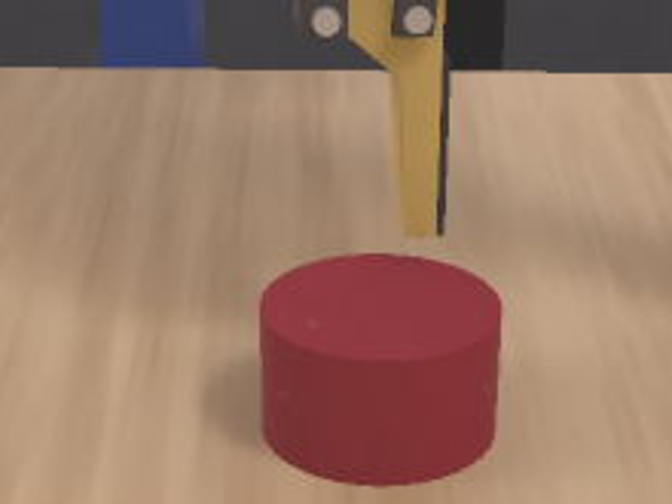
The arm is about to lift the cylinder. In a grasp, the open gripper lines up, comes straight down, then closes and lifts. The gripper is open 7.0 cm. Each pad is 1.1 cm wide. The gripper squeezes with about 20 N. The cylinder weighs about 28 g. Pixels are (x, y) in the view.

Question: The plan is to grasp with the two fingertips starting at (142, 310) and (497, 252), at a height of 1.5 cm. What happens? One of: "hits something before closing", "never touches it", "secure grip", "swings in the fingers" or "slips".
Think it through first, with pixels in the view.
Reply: Way in: clear.
Between the pads: nothing. They close 0.2 cm to the side of it.
Answer: never touches it
